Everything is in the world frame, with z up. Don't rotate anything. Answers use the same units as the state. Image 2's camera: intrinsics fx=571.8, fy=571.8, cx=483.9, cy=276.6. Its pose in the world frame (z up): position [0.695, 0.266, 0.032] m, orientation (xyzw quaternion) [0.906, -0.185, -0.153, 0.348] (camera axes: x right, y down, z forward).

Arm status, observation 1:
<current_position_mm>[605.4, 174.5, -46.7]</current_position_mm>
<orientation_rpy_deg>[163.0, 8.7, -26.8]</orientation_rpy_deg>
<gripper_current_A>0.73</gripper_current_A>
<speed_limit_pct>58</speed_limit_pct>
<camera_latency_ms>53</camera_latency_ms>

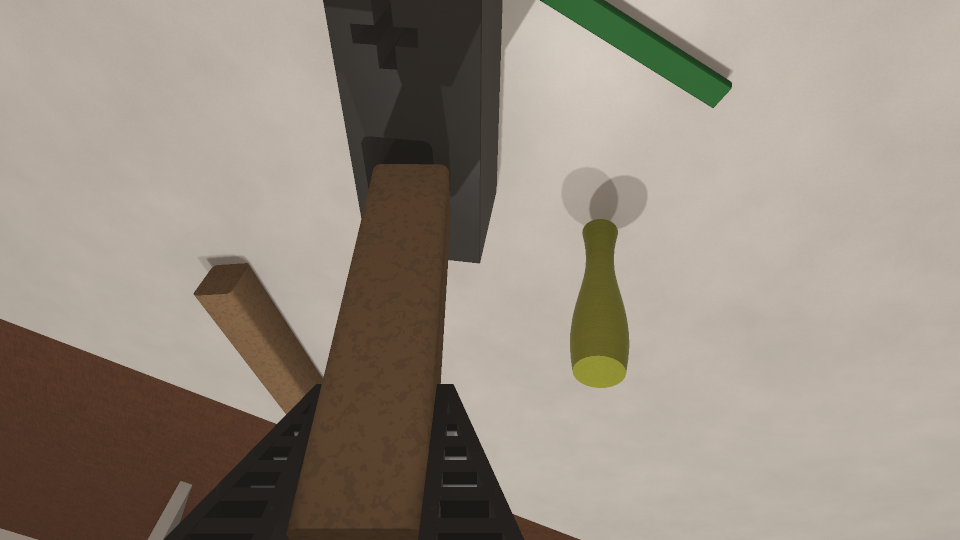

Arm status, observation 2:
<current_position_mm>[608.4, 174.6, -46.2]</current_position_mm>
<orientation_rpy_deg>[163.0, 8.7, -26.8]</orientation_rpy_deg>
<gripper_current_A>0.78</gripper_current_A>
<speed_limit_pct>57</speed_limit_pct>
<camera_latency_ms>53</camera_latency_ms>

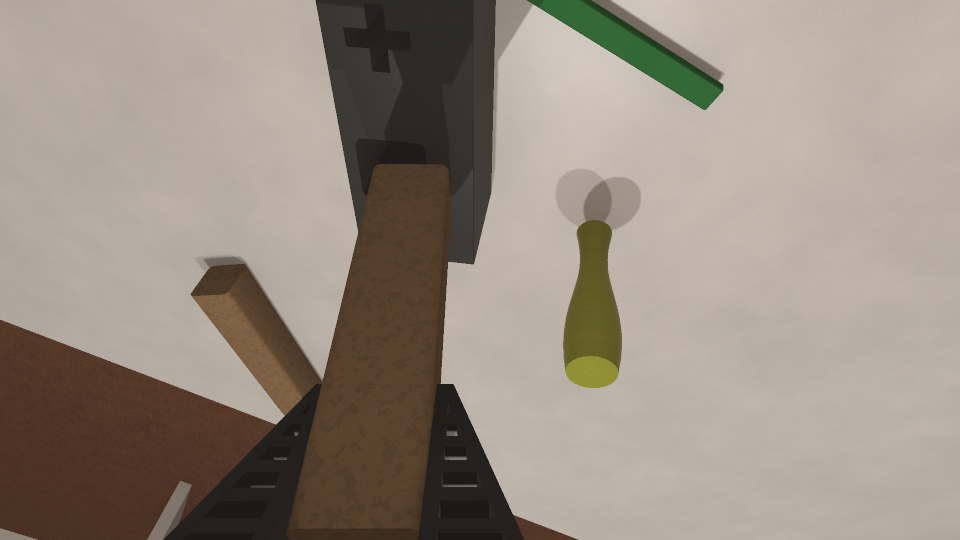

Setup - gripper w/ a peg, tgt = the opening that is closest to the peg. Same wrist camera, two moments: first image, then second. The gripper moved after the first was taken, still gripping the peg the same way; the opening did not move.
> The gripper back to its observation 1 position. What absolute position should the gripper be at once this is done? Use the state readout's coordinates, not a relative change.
[605.4, 174.5, -46.7]
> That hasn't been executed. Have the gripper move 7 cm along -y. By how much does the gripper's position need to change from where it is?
[0.0, -70.0, 0.0]
